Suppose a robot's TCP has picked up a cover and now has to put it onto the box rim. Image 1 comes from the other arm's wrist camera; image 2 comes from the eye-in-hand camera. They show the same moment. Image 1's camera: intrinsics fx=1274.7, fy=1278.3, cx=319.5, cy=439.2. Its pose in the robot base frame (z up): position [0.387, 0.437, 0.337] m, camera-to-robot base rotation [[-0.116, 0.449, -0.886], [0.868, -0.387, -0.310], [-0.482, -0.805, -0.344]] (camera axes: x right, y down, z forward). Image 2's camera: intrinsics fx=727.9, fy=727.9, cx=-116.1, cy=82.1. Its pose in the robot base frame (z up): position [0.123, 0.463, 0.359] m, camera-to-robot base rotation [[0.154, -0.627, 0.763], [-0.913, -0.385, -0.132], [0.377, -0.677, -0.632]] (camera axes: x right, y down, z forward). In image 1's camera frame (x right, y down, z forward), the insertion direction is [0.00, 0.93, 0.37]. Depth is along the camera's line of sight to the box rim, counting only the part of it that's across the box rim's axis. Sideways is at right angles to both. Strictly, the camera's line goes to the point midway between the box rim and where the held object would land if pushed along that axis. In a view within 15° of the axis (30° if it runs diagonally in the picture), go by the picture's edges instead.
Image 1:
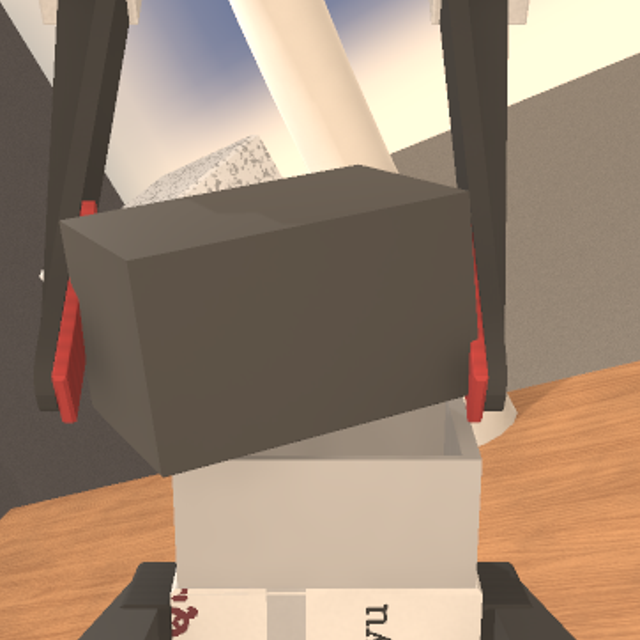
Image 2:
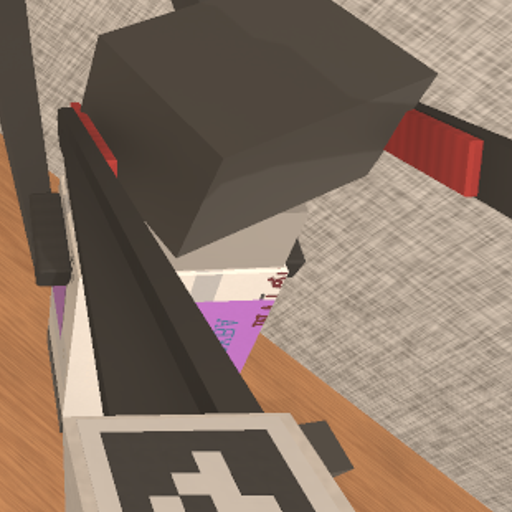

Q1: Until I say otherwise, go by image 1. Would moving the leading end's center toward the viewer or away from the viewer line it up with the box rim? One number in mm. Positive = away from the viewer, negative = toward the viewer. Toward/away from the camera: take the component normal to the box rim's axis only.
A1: -1.0
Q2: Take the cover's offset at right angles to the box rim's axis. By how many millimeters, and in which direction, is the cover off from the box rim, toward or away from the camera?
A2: 1.0 mm away from the camera
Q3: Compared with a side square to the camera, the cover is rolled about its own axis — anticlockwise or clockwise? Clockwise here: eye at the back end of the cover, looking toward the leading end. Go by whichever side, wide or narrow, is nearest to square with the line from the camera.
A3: anticlockwise
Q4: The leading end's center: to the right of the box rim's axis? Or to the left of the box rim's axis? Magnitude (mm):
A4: left, 6.1 mm
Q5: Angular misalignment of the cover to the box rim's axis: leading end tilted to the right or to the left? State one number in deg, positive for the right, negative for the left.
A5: 6
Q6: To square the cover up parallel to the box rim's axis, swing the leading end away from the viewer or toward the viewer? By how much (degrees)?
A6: 0°
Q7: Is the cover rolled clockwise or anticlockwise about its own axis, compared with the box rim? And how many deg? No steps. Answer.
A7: anticlockwise, 25°
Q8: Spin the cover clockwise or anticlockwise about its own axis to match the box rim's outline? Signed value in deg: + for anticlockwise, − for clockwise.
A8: -25
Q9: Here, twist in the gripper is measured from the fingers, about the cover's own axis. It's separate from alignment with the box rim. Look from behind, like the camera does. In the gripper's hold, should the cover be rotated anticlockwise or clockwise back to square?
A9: It should be rotated clockwise by 25 degrees.
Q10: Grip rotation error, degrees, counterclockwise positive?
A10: +25°
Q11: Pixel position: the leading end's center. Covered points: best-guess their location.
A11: [281, 401]
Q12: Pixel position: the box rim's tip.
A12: [326, 423]
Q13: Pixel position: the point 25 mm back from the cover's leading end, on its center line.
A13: [259, 218]
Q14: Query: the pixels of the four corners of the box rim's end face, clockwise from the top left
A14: [190, 391], [461, 391], [482, 460], [171, 460]
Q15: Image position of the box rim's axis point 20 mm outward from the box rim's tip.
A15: [326, 279]
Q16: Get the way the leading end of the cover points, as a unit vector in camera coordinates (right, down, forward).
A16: [0.10, 0.92, 0.37]
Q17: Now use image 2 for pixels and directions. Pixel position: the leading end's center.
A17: [215, 156]
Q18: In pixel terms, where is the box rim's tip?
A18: [179, 164]
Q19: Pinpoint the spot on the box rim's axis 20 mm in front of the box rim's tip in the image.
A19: [197, 92]
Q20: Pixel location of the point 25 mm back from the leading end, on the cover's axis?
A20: [259, 60]
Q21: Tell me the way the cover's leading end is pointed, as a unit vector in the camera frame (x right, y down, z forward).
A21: [0.01, 0.72, 0.69]
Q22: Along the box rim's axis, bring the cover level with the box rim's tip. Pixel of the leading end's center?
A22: [212, 166]
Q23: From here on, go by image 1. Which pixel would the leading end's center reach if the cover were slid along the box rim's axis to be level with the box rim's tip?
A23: [281, 421]
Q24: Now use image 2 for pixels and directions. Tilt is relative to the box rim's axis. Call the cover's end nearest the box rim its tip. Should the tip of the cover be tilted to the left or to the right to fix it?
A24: The tip should be tilted to the right.
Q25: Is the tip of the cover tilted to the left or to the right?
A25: The tip is tilted to the left.
